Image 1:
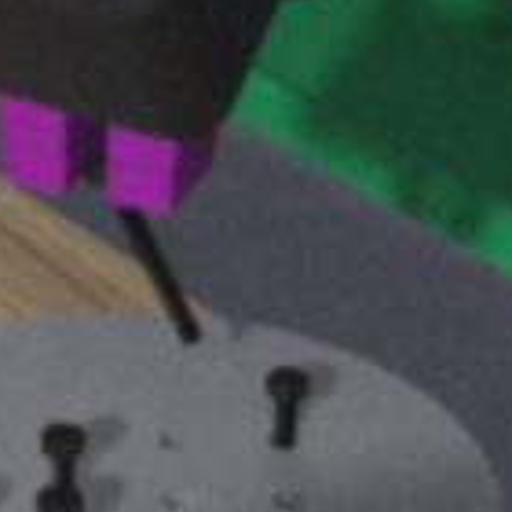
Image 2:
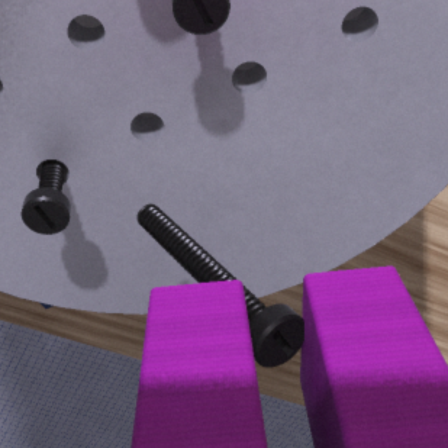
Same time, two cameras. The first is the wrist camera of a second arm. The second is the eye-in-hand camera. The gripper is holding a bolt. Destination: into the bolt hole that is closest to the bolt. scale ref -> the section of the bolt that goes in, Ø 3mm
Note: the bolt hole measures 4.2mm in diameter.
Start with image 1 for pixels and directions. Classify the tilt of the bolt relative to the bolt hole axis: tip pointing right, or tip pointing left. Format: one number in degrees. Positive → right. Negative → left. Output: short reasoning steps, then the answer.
Tip at [193, 340]
20 mm back along its center line: [123, 201]
If it were straight, that would be at [199, 193]
The difference has a component of 76.4 px left
At about 8.29 px/mm, that's 76.4 / 8.29 = 9.2 mm
Its back end leans asin(9.2 / 20) = 27° that way, so its tip points right
Answer: +27
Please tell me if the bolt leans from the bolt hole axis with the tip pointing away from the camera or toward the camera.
Toward
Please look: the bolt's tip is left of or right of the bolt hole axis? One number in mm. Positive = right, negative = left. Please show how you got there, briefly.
Tip at [193, 340], bolt hole at [174, 439]
Gap along the axis ≈ 12.2 mm
Pushed straight in, it lands at [190, 424]
Its miss has a component of 15.5 px right
Scale that way ≈ 7.82 px/mm
Offset = 15.5 / 7.82 = 2.0 mm
Answer: +2.0
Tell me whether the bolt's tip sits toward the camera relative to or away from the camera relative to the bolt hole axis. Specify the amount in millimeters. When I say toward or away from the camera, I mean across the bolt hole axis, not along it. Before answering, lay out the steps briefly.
Image 1: tip at [193, 340], bolt hole at [174, 439]
Image 2: tip at [147, 214], bolt hole at [147, 127]
Let g be the gap along the axis, d the offset away from image 1's camera, and s the offset to the right in image 1
s ≈ 2.0 mm
In image 1 it looks 12.4 mm out along the axis: 0.85 g + 0.52 d = 12.4
In image 2 it looks -0.1 mm across the axis (right is positive): 0.46 d - 0.89 s = -0.1
Solving: g = 12.4 mm, d = 3.7 mm
Answer: Away, 3.7 mm
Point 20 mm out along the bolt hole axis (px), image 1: [179, 299]
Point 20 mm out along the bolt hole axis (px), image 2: [148, 228]
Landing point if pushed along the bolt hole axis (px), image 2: [147, 156]
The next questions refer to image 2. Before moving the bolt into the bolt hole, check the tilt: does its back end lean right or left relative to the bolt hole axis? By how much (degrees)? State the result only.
Right, 27°
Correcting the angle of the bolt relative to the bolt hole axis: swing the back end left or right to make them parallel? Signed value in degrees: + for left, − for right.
+27
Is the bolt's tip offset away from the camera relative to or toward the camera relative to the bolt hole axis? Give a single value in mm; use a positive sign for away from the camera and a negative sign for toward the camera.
+4.2
